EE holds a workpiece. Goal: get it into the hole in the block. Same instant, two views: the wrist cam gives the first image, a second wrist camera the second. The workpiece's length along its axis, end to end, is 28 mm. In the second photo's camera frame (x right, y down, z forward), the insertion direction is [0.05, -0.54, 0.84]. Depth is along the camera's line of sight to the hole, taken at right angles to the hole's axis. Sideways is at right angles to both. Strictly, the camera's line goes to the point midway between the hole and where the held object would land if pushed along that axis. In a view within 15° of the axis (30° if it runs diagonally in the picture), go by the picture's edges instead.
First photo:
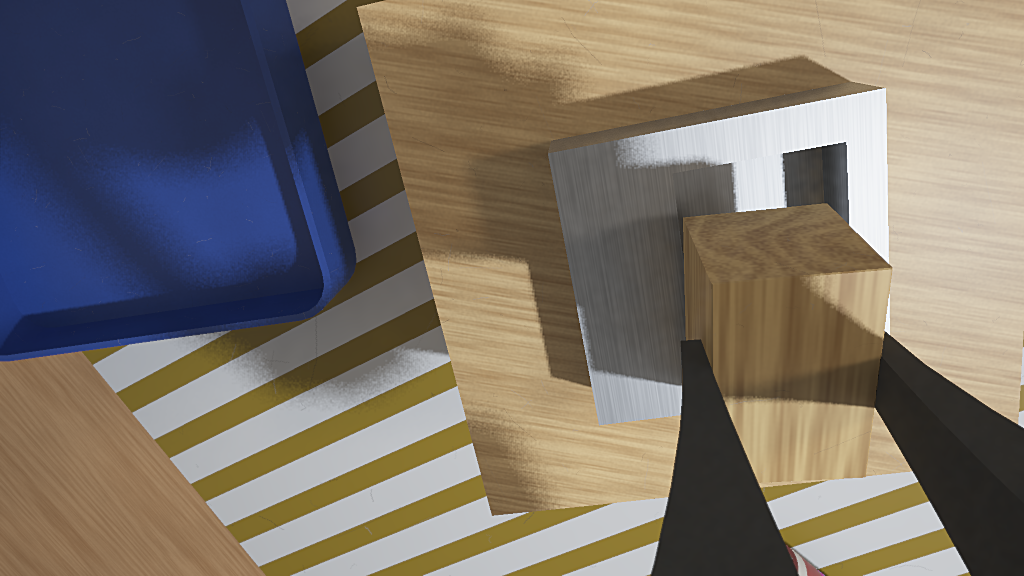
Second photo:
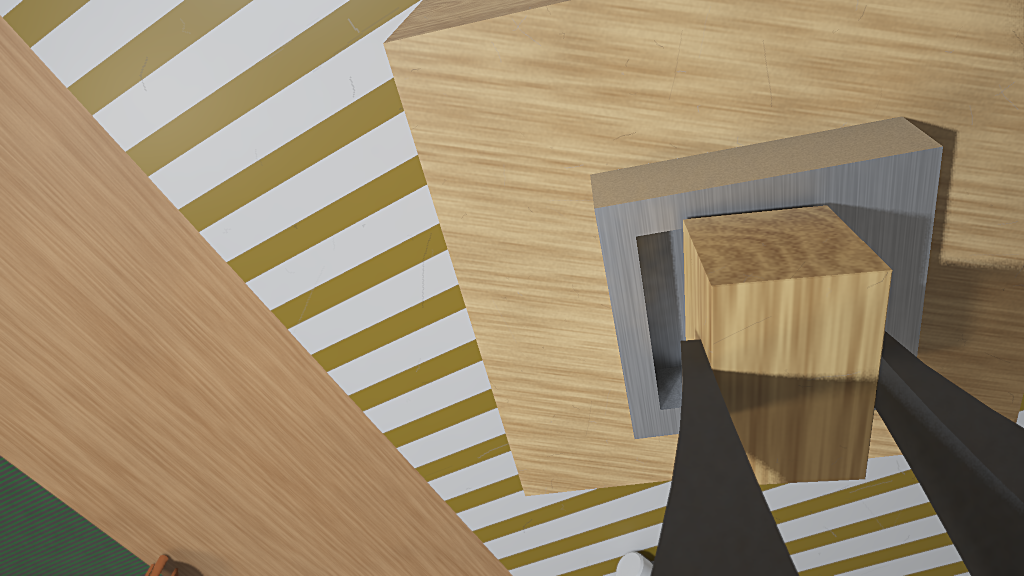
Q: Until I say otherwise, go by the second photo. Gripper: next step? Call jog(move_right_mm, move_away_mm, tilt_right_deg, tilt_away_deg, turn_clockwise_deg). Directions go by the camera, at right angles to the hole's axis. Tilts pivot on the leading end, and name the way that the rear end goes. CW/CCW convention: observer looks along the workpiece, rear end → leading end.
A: jog(-5.4, 3.7, -1, 6, -5)

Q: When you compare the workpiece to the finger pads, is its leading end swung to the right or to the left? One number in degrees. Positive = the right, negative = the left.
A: 0

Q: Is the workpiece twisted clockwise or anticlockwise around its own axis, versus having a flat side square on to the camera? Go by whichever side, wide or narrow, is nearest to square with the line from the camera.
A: Clockwise
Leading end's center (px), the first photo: (751, 305)
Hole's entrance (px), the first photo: (767, 271)
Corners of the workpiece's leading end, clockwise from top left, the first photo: (682, 217), (826, 202), (812, 383), (686, 392)
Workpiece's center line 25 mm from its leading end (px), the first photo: (789, 378)
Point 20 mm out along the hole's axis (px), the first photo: (797, 310)
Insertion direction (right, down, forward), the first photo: [0.10, -0.36, 0.93]
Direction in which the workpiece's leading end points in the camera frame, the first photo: [0.07, -0.45, 0.89]
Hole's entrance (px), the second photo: (725, 319)
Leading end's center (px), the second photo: (751, 306)
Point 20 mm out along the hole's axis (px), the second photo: (750, 383)
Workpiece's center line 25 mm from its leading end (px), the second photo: (788, 380)
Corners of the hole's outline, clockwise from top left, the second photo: (635, 236), (806, 207), (804, 391), (660, 410)
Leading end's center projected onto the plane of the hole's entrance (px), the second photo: (746, 296)
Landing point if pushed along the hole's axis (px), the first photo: (746, 297)

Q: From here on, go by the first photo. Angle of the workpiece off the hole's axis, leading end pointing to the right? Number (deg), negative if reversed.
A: -1
